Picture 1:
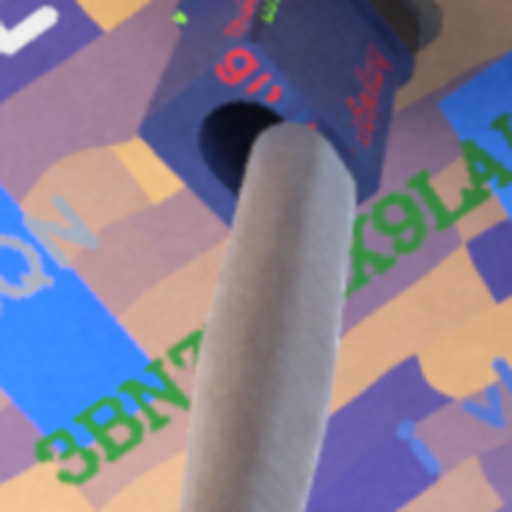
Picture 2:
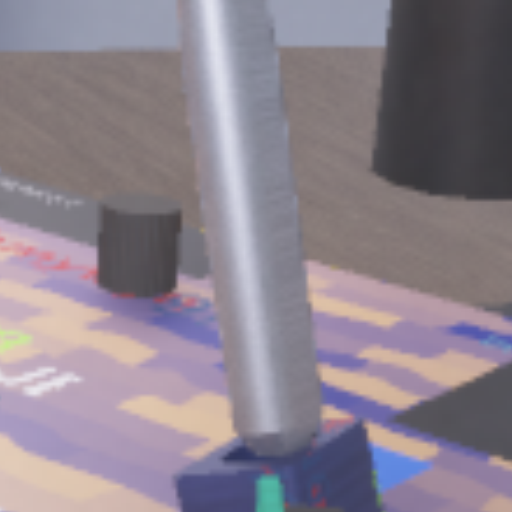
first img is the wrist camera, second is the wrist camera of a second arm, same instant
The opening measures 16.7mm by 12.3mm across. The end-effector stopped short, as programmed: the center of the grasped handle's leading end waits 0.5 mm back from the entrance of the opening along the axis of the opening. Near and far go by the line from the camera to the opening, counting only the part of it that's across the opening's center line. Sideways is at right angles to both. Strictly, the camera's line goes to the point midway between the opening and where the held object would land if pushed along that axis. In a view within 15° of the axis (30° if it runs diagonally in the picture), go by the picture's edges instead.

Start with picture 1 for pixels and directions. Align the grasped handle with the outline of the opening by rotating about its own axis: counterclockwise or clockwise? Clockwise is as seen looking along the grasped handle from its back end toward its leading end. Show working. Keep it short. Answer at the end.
Across its leading end, its midline runs from (286, 176) to (327, 152)
Matched to the opening, that would run from (288, 179) to (325, 150)
So it's rolled about 8° clockwise
Answer: Counterclockwise

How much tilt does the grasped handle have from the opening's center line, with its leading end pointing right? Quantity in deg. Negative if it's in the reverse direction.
-1

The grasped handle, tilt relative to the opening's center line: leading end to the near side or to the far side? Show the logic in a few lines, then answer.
If it were straight, the grasped handle would be seen about 28° from end-on
It's seen about 24° from end-on
Its back end leans 28 - 24 = 4° to the near side, so its leading end points to the far side
Answer: Far side
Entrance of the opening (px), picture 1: (260, 159)
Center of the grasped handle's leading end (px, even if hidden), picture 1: (306, 164)
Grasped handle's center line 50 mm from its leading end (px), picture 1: (268, 367)
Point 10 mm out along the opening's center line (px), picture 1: (248, 198)
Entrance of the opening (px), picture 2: (269, 445)
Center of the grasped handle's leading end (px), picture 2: (282, 448)
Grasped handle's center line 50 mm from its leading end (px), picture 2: (234, 89)
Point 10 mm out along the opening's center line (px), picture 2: (254, 379)
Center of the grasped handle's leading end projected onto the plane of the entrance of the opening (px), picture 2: (283, 451)
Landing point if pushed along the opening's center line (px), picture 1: (307, 162)
